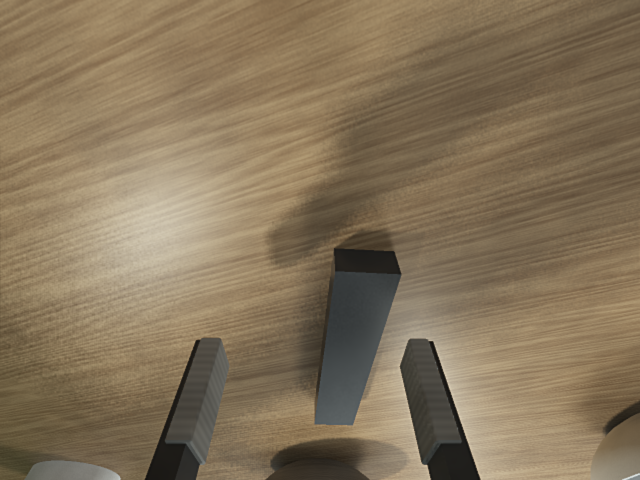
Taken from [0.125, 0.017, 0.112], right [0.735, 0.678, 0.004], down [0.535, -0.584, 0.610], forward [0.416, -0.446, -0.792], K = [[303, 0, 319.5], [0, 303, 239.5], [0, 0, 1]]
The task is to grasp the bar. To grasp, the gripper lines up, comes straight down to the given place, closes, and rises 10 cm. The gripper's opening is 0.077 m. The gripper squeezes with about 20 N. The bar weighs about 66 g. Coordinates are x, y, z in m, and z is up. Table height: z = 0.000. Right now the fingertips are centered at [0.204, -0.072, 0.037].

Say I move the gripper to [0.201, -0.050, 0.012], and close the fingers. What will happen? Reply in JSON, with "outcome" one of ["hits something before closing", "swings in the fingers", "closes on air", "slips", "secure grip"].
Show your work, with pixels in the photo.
Open fingertips: [258, 279] and [423, 280]
Their height above the table: 0.012 m
Way in: clear.
The fingers overlap it by 0.004 m from their tips.
Width at the pads: 0.029 m
Once gripped, the pads press on it head-on.
Weight: about 66 g
Center of mass: [345, 357], 0.071 m horizontally from the middle of where it's gripped
The pads can hold that.
Answer: {"outcome": "secure grip"}
